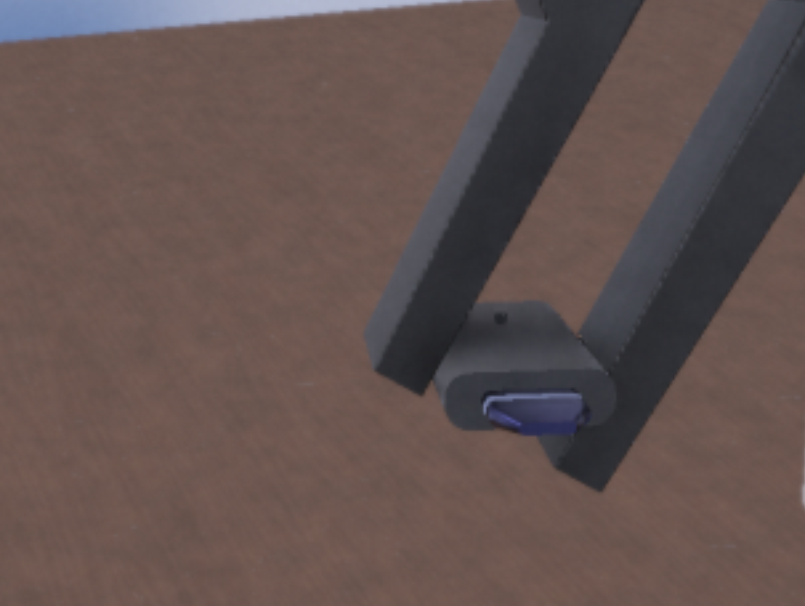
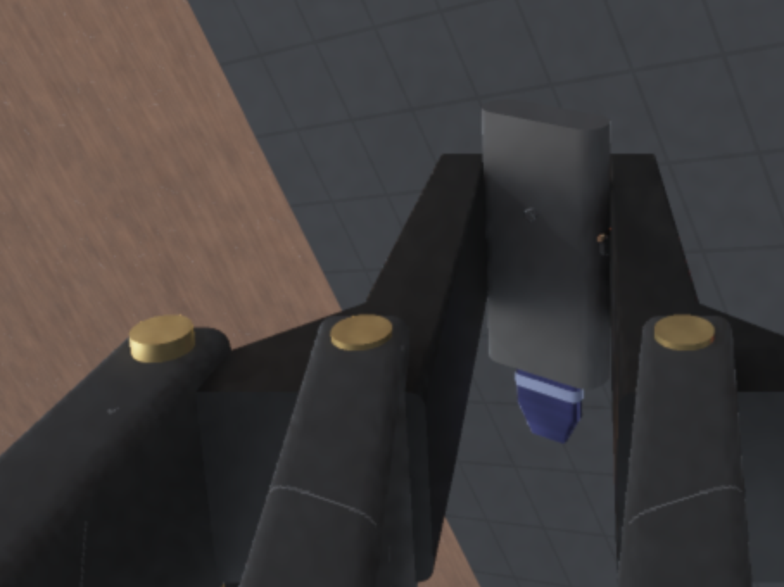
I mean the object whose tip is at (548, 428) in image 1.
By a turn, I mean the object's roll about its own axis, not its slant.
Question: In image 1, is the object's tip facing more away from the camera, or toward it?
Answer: toward
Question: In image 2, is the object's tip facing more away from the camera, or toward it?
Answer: away
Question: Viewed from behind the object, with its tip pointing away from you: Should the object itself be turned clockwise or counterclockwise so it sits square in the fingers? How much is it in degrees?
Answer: 30 deg counterclockwise
